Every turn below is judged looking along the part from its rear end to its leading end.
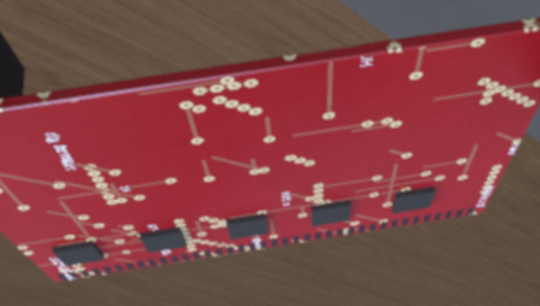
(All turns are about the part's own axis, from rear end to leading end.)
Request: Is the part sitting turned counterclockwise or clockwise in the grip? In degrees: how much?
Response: counterclockwise, 9.5°
